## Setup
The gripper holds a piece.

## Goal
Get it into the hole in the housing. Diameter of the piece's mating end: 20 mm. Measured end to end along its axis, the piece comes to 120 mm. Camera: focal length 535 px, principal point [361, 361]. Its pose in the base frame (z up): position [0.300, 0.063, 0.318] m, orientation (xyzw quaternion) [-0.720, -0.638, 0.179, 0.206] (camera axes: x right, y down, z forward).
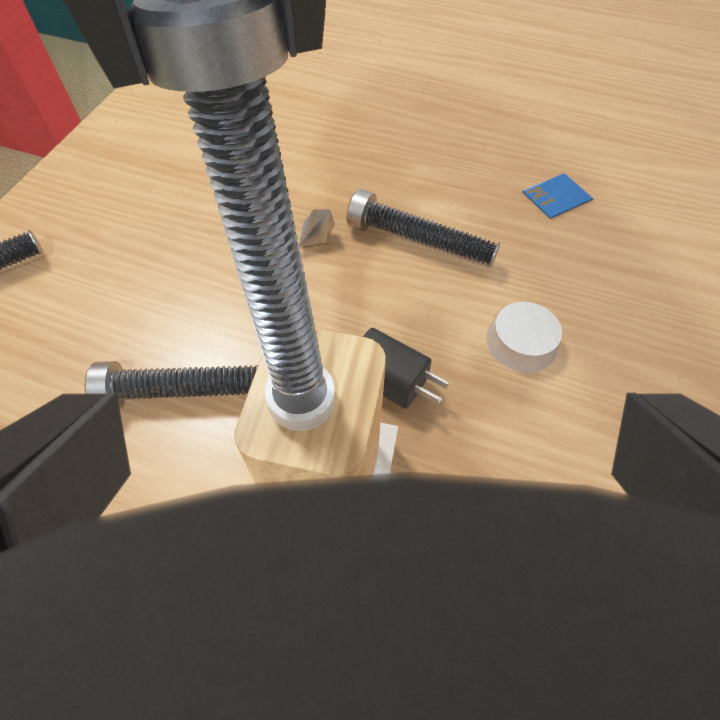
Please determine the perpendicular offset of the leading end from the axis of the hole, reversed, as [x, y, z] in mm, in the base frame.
[0.0, -0.1, 0.0]
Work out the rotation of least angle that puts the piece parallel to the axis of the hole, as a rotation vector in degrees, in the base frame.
[-3, 11, 0]
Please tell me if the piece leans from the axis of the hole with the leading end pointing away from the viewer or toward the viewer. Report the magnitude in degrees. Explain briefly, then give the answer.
If it were straight, the piece would be seen about 31° from end-on
It's seen about 42° from end-on
Its upper end leans 42 - 31 = 11° away from the viewer, so its leading end points toward the viewer
Answer: Toward, 11 deg
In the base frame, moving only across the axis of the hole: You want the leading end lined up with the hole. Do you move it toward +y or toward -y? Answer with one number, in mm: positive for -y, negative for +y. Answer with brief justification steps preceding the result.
Move to the right ≈ -0.1 mm, along [-0.11, 0.99, 0.00]
Move away from the viewer ≈ 0.0 mm, along [-0.99, -0.11, 0.00]
y: -0.1 × 0.99 + 0.0 × -0.11 = -0.1 mm
Answer: +0.1
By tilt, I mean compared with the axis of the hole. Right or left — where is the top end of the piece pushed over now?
It is pushed over to the left.
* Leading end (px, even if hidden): [297, 376]
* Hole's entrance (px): [299, 389]
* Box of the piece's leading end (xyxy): [273, 358, 321, 395]
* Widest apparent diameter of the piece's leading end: 49 px
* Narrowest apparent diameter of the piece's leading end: 36 px
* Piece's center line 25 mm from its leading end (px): [285, 327]
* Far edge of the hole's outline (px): [295, 366]
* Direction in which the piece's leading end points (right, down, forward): [0.08, 0.67, 0.74]
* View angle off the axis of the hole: 29 deg
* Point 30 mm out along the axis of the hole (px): [291, 346]
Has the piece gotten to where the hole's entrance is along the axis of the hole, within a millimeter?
No
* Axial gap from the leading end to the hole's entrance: 9.9 mm
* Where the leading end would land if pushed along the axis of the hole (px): [299, 389]
